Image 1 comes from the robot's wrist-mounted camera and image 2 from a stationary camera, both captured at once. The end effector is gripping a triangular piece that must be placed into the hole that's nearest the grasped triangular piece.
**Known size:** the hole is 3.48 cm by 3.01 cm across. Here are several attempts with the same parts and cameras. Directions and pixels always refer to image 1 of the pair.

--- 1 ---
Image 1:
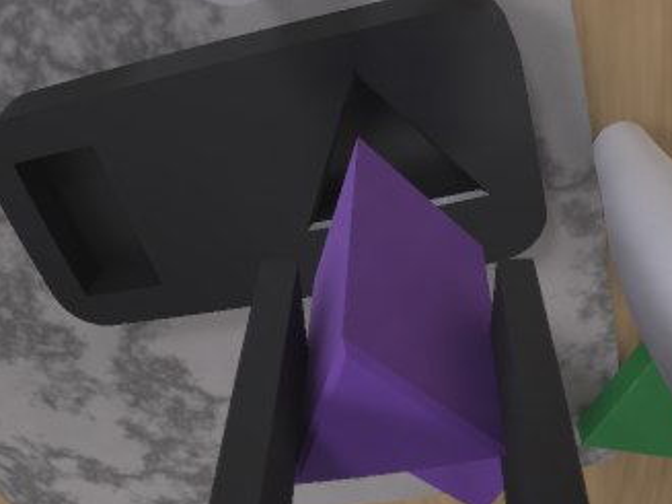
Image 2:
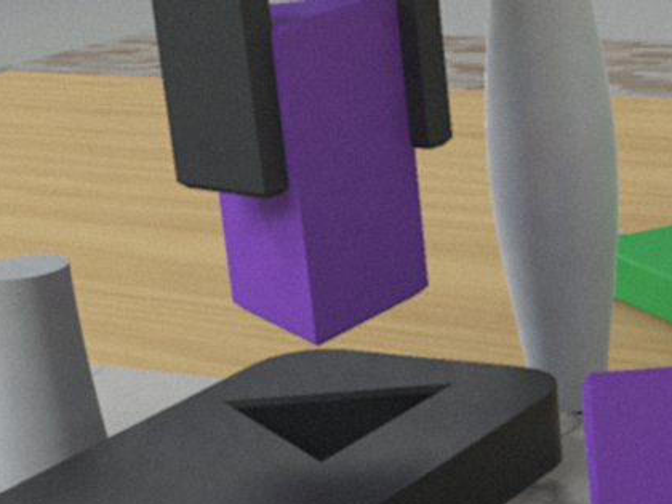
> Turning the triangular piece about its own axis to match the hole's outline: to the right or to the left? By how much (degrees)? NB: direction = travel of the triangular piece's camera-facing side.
0.0 degrees
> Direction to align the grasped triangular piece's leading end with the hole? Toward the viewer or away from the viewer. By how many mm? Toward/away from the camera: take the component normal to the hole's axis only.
0.7 mm toward
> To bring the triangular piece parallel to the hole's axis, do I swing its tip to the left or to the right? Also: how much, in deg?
0.1 degrees left
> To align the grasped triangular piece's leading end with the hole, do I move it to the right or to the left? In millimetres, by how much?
0.4 mm left
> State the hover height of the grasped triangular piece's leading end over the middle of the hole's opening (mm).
16.1

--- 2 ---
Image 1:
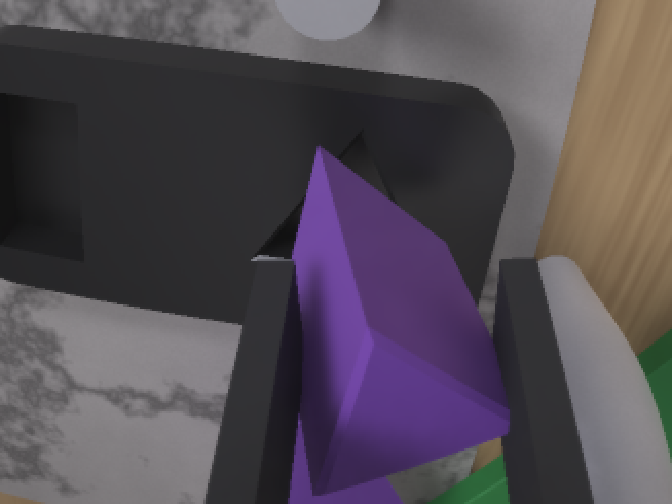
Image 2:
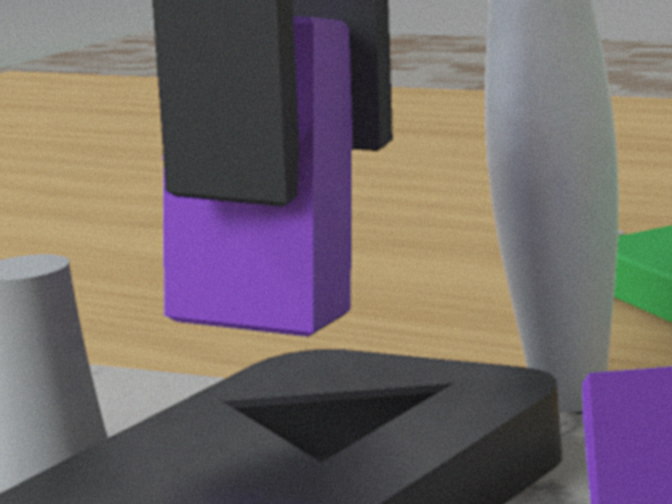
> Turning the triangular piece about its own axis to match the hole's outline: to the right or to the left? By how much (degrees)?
23.8 degrees right
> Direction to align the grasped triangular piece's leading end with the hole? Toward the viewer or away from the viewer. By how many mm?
8.8 mm away
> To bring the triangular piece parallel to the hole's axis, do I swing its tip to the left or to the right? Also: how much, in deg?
11.3 degrees right
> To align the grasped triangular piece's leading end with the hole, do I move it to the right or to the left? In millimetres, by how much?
0.1 mm left
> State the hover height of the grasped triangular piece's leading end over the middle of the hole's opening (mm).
14.1

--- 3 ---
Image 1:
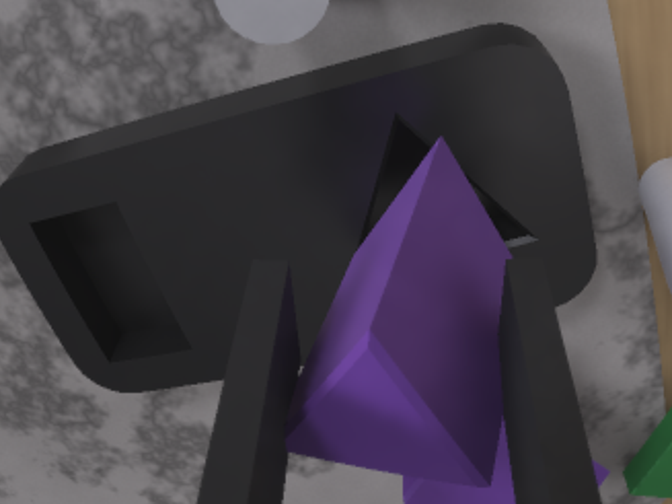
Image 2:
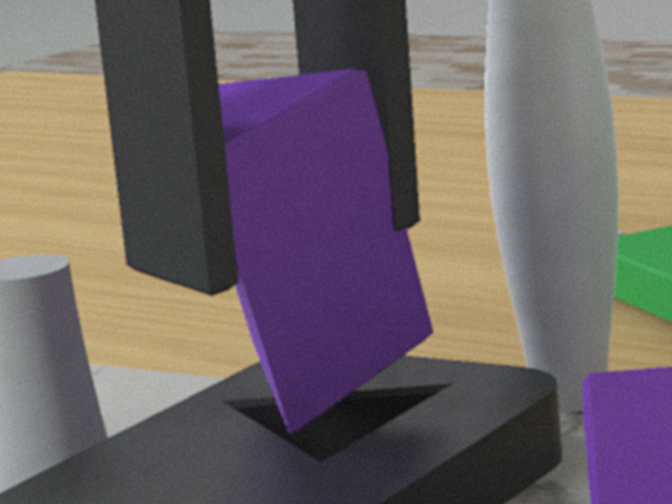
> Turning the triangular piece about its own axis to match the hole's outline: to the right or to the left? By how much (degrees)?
15.3 degrees left
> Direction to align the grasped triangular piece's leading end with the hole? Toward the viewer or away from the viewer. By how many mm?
2.2 mm away
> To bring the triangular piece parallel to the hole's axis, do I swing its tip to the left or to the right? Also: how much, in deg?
14.8 degrees left
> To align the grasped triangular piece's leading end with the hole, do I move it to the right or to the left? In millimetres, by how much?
2.0 mm left
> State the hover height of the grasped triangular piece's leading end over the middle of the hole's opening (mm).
5.7
